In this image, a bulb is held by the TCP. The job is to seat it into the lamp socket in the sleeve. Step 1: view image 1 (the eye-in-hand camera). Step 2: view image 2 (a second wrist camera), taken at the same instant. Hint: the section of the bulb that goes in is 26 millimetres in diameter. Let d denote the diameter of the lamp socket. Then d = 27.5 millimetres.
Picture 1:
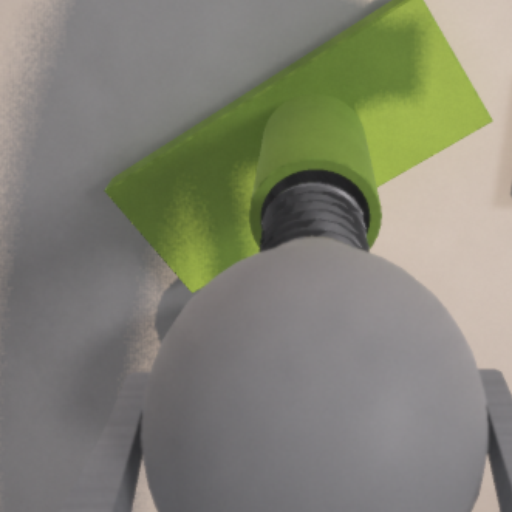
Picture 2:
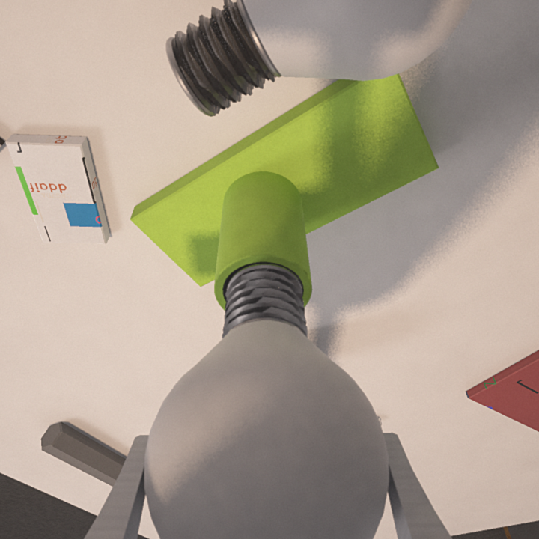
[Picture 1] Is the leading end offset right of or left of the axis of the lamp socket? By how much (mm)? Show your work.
Leading end at (313, 224), lamp socket at (315, 219)
Gap along the axis ≈ 0.7 mm
Pushed straight in, it lands at (313, 223)
Its miss has a component of 1.7 px left
Scale that way ≈ 4.0 px/mm
Offset = 1.7 / 4.0 = 0.4 mm
So: Left, 0.4 mm
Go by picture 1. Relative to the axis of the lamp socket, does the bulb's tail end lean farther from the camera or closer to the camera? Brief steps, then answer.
If it were straight, the bulb would be seen about 29° from end-on
It's seen about 32° from end-on
Its tail end leans 32 - 29 = 3° farther from the camera, so its leading end points closer to the camera
So: Farther
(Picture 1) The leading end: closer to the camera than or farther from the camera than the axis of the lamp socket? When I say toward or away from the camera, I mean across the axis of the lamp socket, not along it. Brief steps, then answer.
Picture 1: leading end at (313, 224), lamp socket at (315, 219)
Picture 2: leading end at (264, 291), lamp socket at (263, 292)
Let g be the gap along the axis, d the offset away from picture 1's camera, and s the offset to the right in picture 1
s ≈ -0.4 mm
In picture 1 it looks 1.3 mm out along the axis: 0.48 g + 0.88 d = 1.3
In picture 2 it looks -0.3 mm out along the axis: 0.71 g - 0.71 d + 0.01 s = -0.3
Solving: g = 0.7 mm, d = 1.1 mm
So: Farther
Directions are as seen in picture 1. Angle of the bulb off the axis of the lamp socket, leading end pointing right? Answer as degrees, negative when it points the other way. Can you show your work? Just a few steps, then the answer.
Leading end at (313, 224)
50 mm back along its center line: (314, 373)
If it were straight, that would be at (315, 363)
The difference has a component of 0.6 px left
At about 5.63 px/mm, that's 0.6 / 5.63 = 0.1 mm
Its tail end leans asin(0.1 / 50) = 0° that way
So: 0
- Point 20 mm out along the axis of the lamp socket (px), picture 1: (316, 263)
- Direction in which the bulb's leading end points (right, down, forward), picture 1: [0.00, -0.42, 0.91]
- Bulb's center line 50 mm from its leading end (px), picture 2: (266, 425)
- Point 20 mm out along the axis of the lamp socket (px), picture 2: (263, 338)
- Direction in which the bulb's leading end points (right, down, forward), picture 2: [-0.01, -0.65, 0.76]
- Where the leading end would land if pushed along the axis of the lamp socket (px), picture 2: (264, 289)
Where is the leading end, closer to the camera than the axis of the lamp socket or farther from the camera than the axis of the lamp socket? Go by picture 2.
Closer
